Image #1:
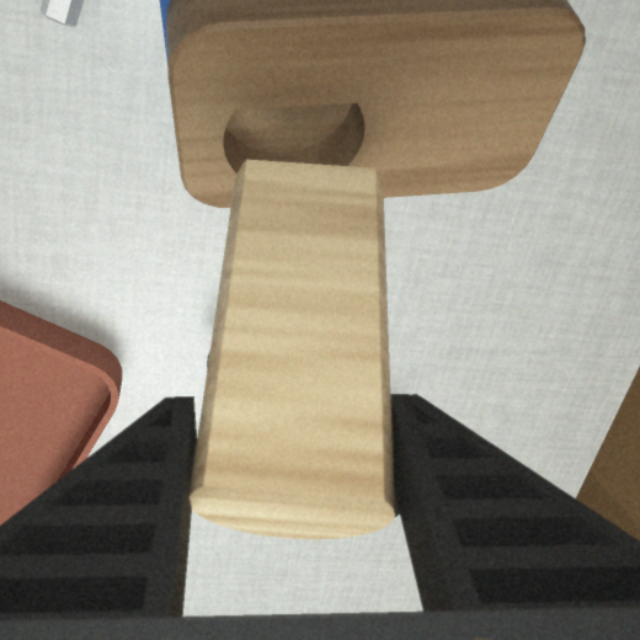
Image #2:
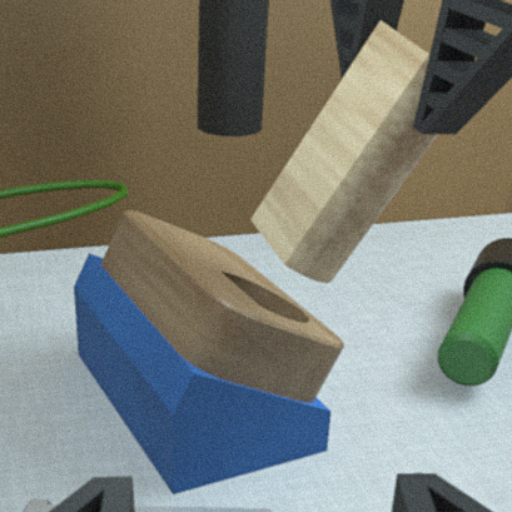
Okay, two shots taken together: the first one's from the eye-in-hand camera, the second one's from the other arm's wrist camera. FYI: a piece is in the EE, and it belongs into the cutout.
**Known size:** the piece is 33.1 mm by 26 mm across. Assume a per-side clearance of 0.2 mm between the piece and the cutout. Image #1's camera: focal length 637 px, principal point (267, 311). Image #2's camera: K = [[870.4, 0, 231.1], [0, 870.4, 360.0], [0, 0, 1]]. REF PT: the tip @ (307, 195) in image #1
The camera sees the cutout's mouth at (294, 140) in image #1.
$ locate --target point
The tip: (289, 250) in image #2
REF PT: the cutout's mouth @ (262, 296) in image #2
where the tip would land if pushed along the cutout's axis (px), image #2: (265, 296)
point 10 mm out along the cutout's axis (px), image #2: (277, 268)
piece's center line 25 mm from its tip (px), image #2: (334, 184)
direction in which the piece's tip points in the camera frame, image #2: [-0.53, 0.76, 0.39]
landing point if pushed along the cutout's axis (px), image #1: (297, 145)
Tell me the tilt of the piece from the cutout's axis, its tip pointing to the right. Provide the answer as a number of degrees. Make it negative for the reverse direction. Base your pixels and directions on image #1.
11
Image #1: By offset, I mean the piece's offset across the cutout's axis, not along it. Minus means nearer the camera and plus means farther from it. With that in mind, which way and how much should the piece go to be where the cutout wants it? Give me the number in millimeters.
-1.7 mm
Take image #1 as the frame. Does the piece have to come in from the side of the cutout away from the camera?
Yes
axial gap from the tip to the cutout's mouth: 16.5 mm
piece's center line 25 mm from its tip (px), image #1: (302, 286)
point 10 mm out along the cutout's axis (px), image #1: (300, 170)
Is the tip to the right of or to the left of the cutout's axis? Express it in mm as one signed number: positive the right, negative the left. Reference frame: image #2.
0.7
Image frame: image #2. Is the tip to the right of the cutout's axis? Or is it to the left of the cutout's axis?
right
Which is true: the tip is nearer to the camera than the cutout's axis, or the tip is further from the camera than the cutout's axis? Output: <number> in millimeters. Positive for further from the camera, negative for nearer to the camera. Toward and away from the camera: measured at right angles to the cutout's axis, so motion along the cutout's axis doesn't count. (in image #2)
1.6
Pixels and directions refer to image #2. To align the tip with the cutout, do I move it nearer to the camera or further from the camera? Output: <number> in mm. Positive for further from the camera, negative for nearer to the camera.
-1.6
